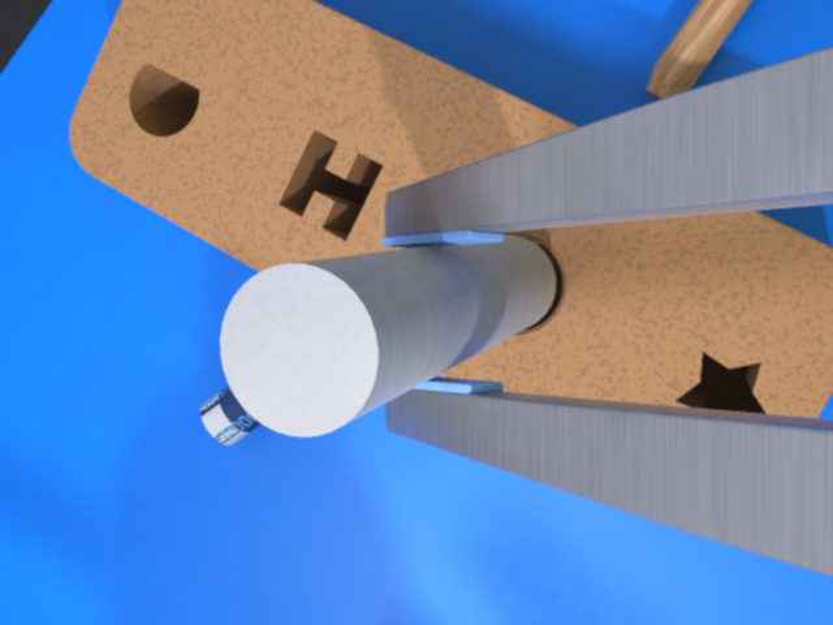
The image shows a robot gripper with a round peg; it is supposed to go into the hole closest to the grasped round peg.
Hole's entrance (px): [515, 284]
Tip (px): [509, 283]
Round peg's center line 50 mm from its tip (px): [432, 307]
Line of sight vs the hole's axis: 11°
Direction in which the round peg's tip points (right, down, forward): [0.33, -0.11, 0.94]
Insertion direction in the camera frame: [0.29, 0.00, 0.96]
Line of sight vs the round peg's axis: 15°
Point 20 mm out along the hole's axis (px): [495, 281]
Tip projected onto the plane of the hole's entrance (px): [515, 284]
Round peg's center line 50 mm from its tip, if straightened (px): [445, 274]
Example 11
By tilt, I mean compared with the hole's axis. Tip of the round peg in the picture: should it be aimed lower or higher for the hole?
lower
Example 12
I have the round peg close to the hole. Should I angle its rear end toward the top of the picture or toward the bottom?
Top
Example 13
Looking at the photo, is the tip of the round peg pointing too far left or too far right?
It's pointing too far right.
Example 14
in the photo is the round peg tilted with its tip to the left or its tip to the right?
right
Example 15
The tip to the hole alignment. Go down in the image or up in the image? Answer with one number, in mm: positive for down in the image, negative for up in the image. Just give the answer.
0.0
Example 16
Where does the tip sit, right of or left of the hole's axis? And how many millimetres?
0.0 mm
